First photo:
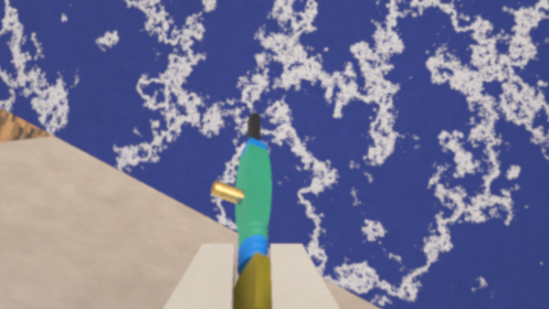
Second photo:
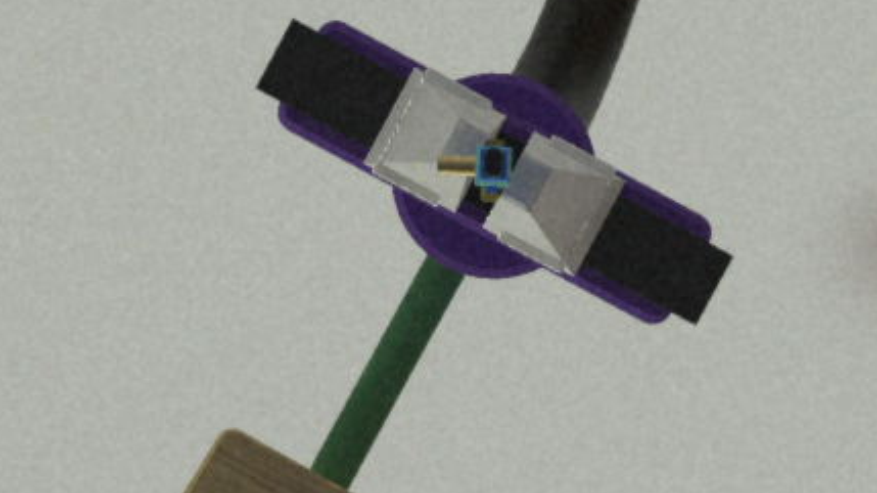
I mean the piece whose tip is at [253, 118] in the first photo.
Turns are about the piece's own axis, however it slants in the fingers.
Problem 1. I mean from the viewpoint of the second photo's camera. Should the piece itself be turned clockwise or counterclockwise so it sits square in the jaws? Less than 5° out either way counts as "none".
Clockwise
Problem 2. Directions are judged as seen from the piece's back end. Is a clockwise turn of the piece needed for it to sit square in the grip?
No
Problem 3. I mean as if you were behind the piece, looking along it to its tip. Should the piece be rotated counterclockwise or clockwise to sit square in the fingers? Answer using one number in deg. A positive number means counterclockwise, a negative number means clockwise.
25
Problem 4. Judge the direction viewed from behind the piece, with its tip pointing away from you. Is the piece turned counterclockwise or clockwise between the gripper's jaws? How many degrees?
Clockwise, 25°
